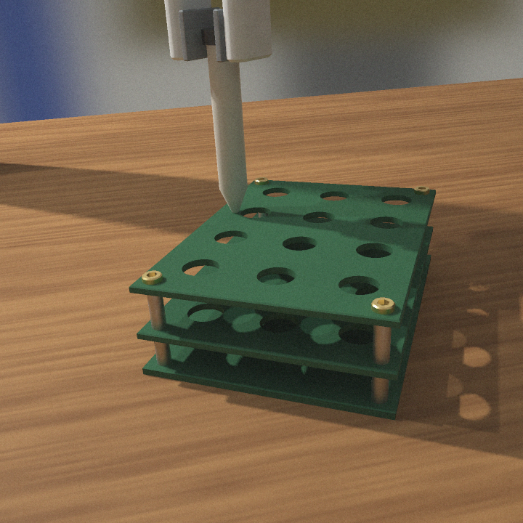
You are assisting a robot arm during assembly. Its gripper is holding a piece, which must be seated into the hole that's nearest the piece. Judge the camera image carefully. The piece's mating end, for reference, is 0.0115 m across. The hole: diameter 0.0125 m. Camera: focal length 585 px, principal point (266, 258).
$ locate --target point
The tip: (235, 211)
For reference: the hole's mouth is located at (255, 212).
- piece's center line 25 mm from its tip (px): (230, 152)
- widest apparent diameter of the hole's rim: 31 px
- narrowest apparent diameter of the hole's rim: 11 px
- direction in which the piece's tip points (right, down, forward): [0.05, 0.91, 0.42]
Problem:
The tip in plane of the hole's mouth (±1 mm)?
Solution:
yes
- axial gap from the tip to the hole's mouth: 0.2 mm
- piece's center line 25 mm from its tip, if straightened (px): (230, 152)
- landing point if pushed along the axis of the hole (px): (235, 212)
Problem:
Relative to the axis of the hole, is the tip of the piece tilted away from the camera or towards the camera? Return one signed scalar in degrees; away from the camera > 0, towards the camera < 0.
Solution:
0.0
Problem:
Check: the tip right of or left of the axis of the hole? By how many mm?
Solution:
8.4 mm left
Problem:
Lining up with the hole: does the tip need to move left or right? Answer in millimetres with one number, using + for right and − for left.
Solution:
8.4
